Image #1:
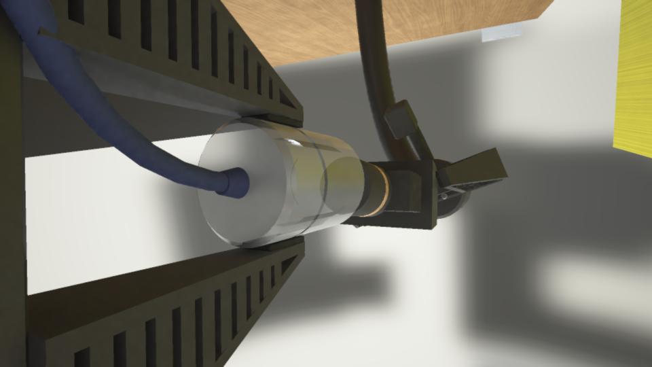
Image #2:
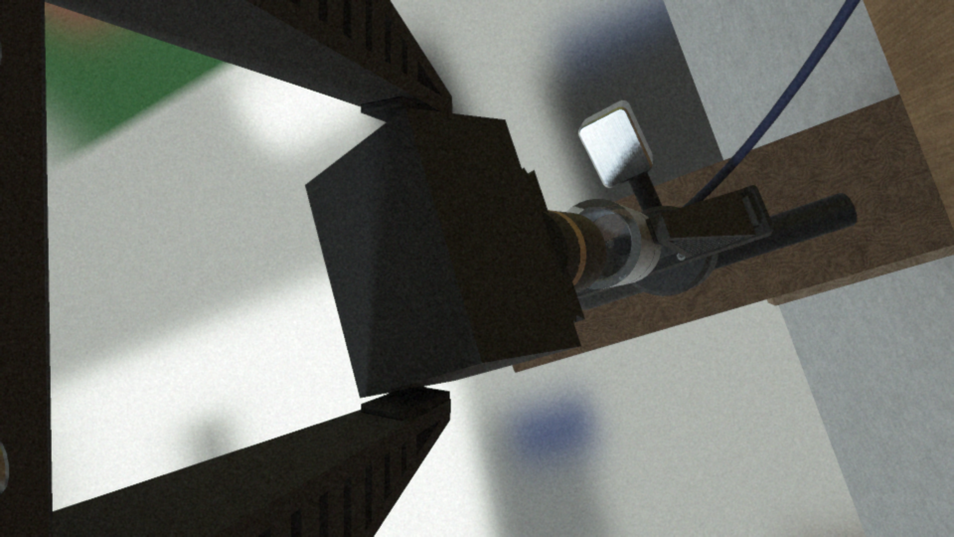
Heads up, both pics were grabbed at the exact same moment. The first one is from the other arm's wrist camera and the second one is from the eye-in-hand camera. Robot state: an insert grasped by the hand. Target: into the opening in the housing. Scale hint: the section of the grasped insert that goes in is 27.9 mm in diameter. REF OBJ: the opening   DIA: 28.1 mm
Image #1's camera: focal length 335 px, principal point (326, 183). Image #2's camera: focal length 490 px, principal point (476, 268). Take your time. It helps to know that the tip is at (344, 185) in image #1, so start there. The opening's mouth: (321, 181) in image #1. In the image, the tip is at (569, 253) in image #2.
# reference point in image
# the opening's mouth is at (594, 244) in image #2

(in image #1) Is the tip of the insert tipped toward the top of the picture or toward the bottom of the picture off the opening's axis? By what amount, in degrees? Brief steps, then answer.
Tip at (344, 185)
50 mm back along its center line: (381, 193)
If it were straight, that would be at (380, 183)
The difference has a component of 9.5 px toward the bottom of the picture
At about 1.68 px/mm, that's 9.5 / 1.68 = 5.7 mm
Its rear end leans asin(5.7 / 50) = 7° that way, so its tip points toward the top of the picture
=> 7° up
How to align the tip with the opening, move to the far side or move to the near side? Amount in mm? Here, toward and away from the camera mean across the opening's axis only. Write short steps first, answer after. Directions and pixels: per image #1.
Image #1: tip at (344, 185), opening at (321, 181)
Image #2: tip at (569, 253), opening at (594, 244)
Let g be the gap along the axis, d the offset away from image #1's camera, and s the offset downward in image #1
s ≈ 2.1 mm
In image #1 it looks 10.5 mm out along the axis: 0.49 g - 0.87 d + 0.01 s = 10.5
In image #2 it looks 3.8 mm across the axis (down is positive): 0.91 d + 0.41 s = 3.8
Solving: g = 27.1 mm, d = 3.2 mm
=> 3.2 mm to the near side
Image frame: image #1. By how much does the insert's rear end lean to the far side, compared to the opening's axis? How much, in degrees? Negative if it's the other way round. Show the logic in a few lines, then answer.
Tip at (344, 185)
50 mm back along its center line: (381, 193)
If it were straight, that would be at (380, 183)
The difference has a component of 0.6 px to the near side
At about 1.6 px/mm, that's 0.6 / 1.6 = 0.4 mm
Its rear end leans asin(0.4 / 50) = 0° that way
=> 0
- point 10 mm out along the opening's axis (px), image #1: (333, 181)
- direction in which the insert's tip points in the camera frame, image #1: [-0.49, -0.10, -0.87]
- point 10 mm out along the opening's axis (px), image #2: (587, 243)
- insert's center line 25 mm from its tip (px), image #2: (533, 254)
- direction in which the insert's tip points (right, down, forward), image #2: [0.59, -0.05, 0.81]
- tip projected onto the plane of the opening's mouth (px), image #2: (592, 253)
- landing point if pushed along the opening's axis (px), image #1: (314, 187)
